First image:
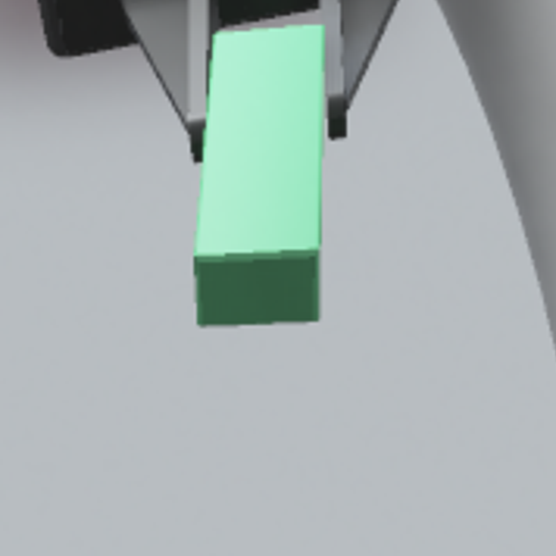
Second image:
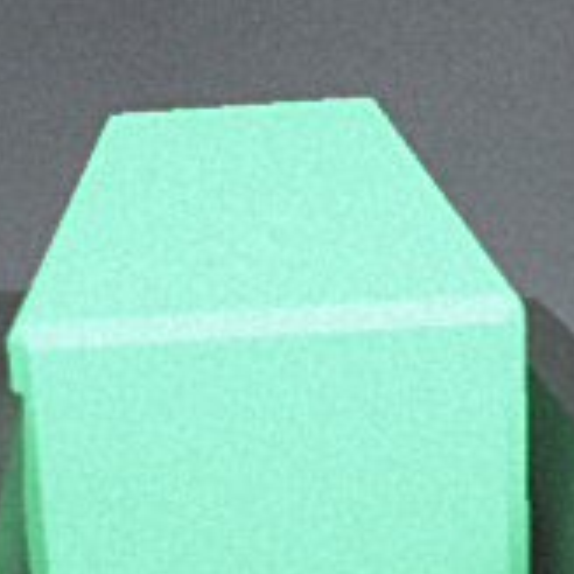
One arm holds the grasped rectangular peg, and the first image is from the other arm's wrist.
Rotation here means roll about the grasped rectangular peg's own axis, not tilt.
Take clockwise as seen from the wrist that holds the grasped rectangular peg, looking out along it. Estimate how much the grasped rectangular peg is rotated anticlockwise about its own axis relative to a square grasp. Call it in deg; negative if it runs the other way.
+5
